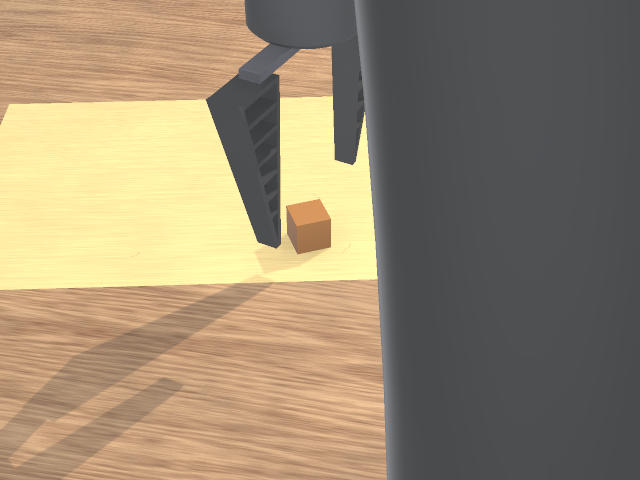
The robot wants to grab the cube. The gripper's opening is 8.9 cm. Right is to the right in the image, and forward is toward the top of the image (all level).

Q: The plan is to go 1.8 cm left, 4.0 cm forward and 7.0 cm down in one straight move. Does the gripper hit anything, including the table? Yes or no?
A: Yes
